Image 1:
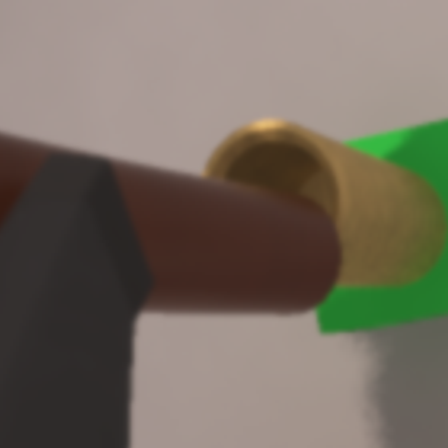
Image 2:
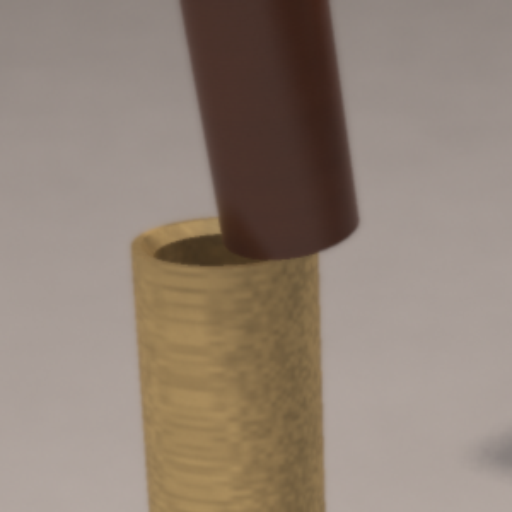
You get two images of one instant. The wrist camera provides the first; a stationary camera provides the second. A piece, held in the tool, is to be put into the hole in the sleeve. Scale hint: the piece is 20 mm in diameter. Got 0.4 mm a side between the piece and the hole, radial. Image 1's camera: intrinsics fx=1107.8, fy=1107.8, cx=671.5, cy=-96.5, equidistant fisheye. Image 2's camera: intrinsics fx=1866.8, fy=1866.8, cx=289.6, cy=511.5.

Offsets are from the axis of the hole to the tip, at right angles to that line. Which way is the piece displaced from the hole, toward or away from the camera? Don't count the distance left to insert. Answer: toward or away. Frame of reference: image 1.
toward

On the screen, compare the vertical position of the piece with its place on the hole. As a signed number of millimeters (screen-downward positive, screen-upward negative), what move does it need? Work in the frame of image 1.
-8 mm

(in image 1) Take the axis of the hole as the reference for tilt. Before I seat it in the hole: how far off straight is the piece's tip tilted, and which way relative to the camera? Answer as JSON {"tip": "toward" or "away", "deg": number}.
{"tip": "toward", "deg": 11}

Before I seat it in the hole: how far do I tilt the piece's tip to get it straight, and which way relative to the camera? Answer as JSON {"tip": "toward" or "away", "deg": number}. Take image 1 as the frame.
{"tip": "away", "deg": 11}
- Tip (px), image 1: (289, 254)
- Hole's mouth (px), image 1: (270, 200)
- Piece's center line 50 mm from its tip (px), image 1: (77, 230)
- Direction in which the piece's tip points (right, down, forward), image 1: [0.23, 0.32, 0.92]
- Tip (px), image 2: (290, 228)
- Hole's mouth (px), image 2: (224, 241)
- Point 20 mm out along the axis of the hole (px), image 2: (218, 102)
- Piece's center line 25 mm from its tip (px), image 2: (264, 61)
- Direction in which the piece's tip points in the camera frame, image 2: [0.15, 0.83, 0.54]
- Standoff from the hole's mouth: 2 mm
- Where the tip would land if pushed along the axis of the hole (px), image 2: (291, 242)
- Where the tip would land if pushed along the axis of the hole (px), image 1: (293, 254)

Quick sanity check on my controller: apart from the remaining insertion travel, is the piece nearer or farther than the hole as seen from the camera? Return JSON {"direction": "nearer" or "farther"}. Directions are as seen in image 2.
{"direction": "nearer"}

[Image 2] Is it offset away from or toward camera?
Toward
